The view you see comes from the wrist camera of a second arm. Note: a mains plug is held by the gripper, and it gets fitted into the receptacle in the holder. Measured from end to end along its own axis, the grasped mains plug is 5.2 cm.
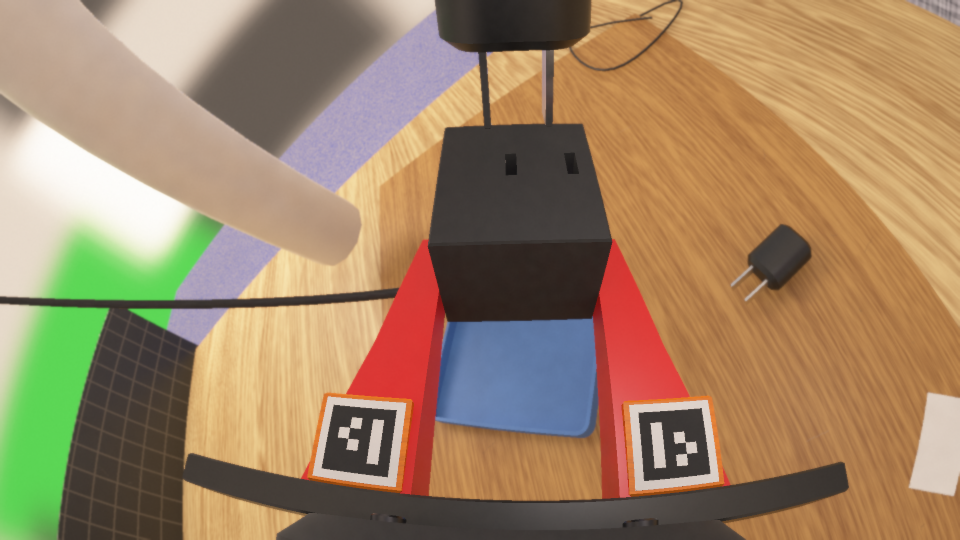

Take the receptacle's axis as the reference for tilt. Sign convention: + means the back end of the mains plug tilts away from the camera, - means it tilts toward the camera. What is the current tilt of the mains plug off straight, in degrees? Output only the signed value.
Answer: +5
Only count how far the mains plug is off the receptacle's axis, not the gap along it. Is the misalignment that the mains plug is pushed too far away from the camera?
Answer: Yes
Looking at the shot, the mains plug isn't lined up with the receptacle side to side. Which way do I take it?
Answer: Right
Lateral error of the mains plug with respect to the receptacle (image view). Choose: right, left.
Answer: Left
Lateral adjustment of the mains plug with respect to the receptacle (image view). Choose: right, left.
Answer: Right
